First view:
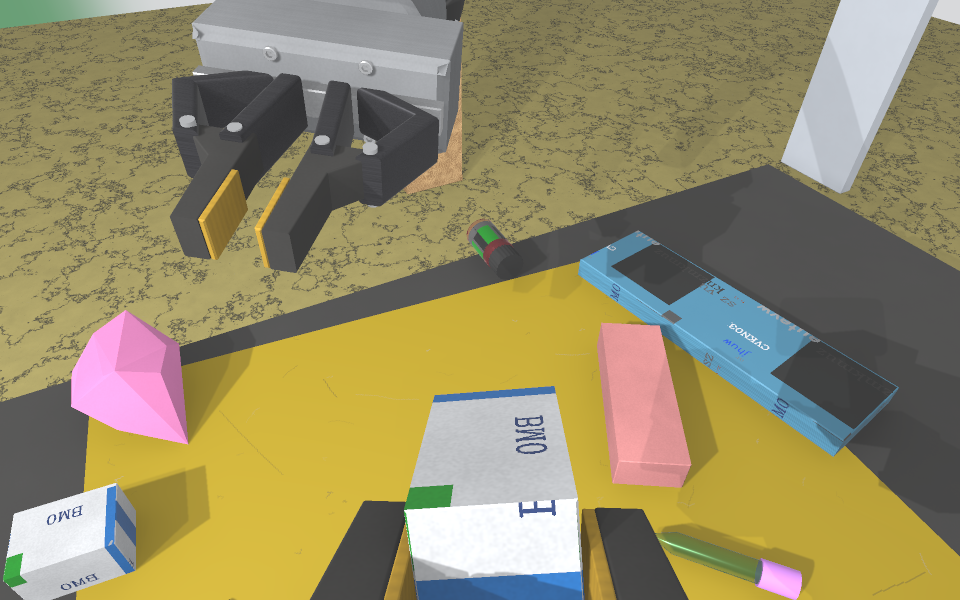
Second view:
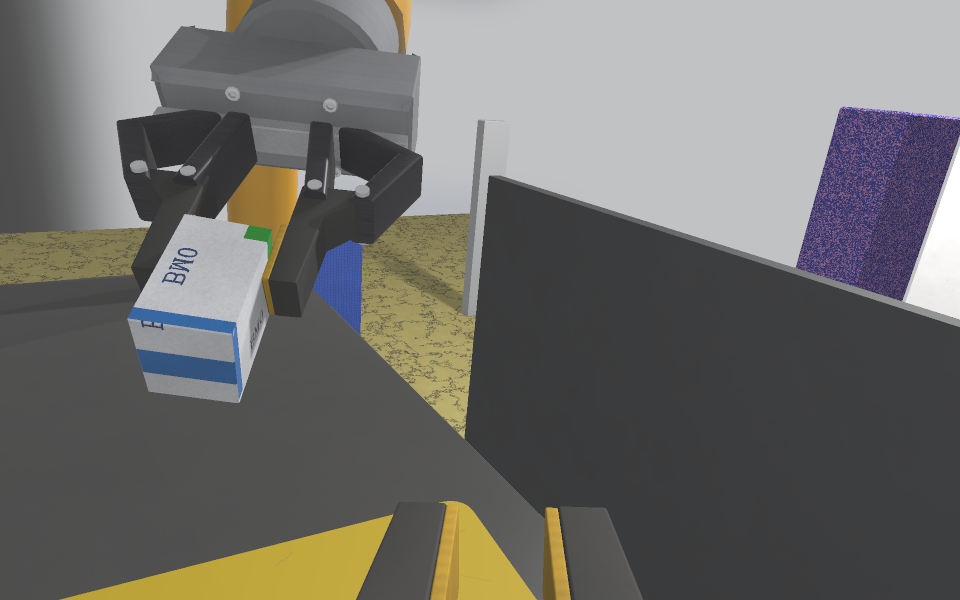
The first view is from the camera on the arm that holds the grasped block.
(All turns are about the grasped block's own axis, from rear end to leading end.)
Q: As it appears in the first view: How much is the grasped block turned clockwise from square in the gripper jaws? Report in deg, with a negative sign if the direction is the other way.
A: -5.9

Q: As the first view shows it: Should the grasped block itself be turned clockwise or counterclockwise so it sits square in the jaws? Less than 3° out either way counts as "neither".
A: clockwise
